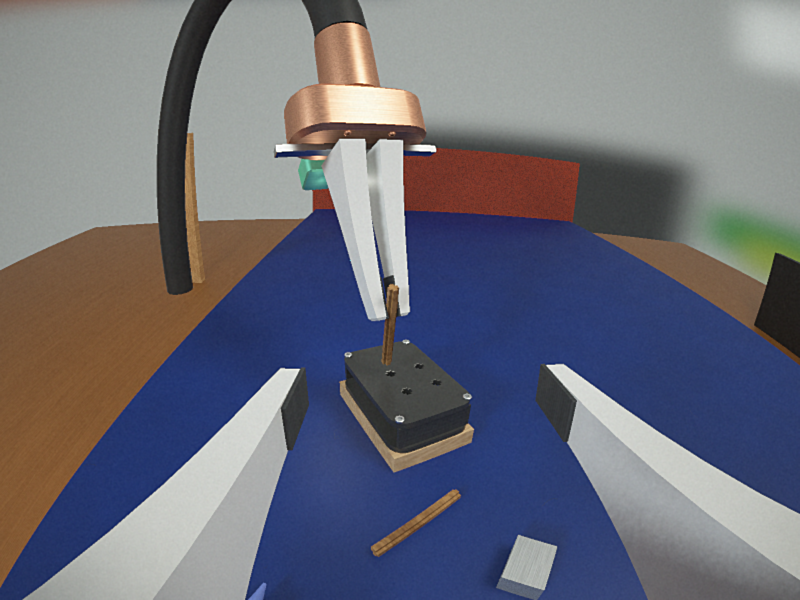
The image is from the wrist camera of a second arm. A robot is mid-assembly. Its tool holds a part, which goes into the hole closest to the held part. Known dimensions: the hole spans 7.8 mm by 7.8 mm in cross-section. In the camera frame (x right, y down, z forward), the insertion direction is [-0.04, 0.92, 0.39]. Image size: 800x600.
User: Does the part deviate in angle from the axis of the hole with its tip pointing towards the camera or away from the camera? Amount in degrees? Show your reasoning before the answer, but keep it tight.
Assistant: If it were straight, the part would be seen about 58° from end-on
It's seen about 44° from end-on
Its upper end leans 58 - 44 = 14° towards the camera, so its tip points away from the camera
Answer: Away, 14°
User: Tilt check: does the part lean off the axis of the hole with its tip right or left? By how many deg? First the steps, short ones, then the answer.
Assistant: Tip at [386, 362]
50 mm back along its center line: [391, 312]
If it were straight, that would be at [387, 303]
The difference has a component of 3.5 px right
At about 1.42 px/mm, that's 3.5 / 1.42 = 2.5 mm
Its upper end leans asin(2.5 / 50) = 3° that way, so its tip points left
Answer: Left, 3°
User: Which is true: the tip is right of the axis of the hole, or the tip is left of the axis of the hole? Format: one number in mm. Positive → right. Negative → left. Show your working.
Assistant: Tip at [386, 362], hole at [390, 373]
Gap along the axis ≈ 11.0 mm
Pushed straight in, it lands at [386, 374]
Its miss has a component of 4.7 px left
Scale that way ≈ 1.26 px/mm
Offset = 4.7 / 1.26 = 3.7 mm
Answer: -3.7
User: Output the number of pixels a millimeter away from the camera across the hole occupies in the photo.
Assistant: 0.7
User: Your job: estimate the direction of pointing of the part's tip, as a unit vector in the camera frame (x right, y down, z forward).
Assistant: [-0.09, 0.79, 0.60]
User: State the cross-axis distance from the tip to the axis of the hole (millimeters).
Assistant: 3.8 mm
